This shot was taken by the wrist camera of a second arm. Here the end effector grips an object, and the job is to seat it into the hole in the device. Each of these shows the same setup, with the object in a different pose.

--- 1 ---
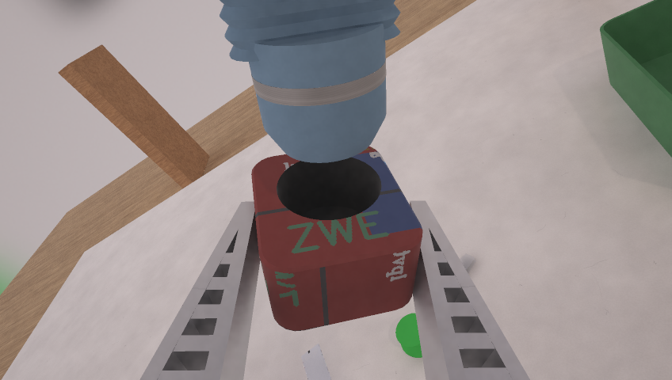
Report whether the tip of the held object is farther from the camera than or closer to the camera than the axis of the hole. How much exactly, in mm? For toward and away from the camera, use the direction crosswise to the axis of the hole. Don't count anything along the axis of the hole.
closer, 9.2 mm

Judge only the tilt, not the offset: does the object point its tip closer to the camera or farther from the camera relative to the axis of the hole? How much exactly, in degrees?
closer, 3°

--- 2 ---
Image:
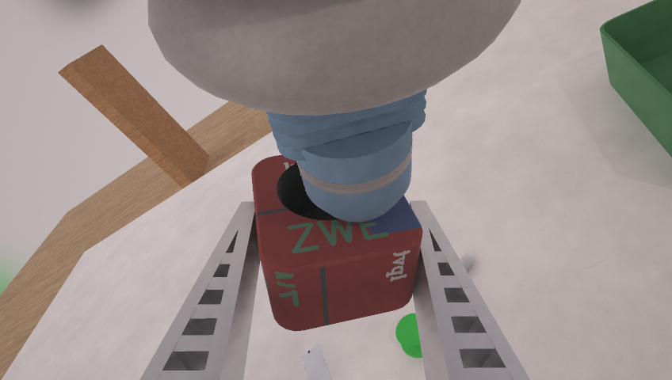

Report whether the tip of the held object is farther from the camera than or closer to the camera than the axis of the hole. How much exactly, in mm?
closer, 6.4 mm

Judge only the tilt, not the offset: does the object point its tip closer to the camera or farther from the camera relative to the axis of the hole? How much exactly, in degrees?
farther, 9°

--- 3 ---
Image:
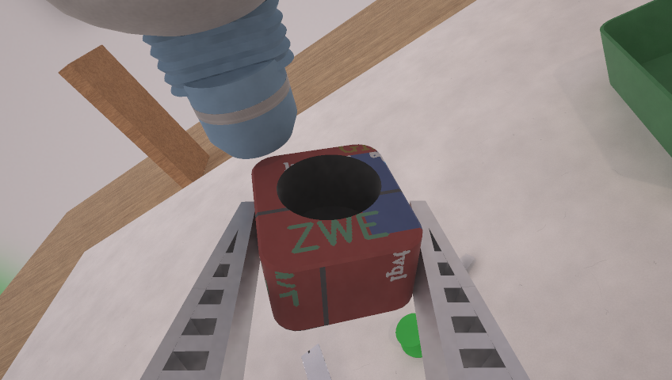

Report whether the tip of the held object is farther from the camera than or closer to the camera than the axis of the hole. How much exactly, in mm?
farther, 18.5 mm

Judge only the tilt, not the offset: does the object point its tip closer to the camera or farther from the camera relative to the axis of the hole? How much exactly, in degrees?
farther, 3°

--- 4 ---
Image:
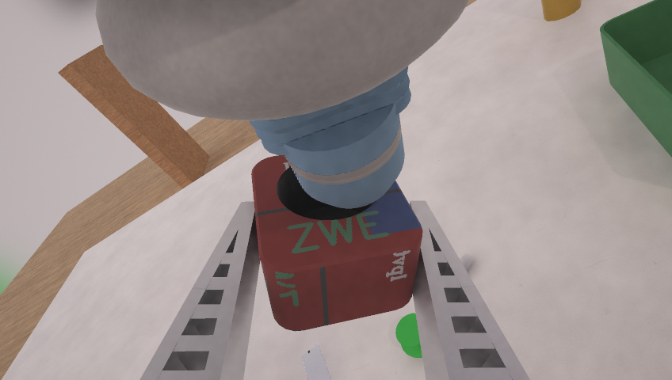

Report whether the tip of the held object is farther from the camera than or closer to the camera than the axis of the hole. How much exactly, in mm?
closer, 5.4 mm

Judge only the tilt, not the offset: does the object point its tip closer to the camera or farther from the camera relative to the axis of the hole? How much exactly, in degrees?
farther, 14°

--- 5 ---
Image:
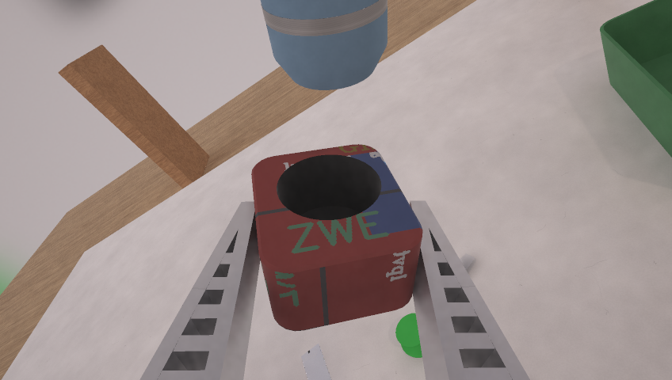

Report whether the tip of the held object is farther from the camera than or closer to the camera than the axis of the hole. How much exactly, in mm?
farther, 7.7 mm

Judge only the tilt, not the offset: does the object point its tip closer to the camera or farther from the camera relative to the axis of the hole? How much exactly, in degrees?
farther, 6°

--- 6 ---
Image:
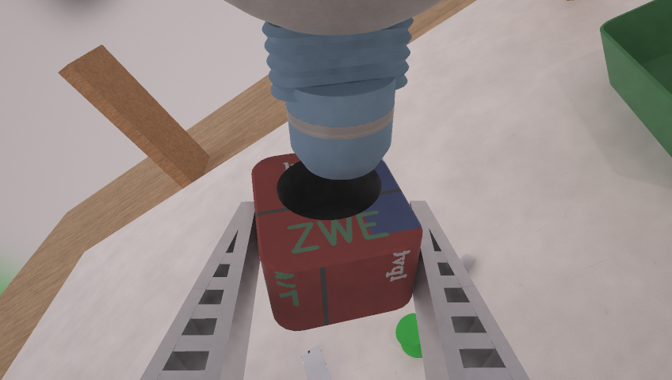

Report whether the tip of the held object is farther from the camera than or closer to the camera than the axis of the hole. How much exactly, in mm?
farther, 3.8 mm

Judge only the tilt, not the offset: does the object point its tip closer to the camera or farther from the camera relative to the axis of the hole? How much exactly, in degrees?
0°
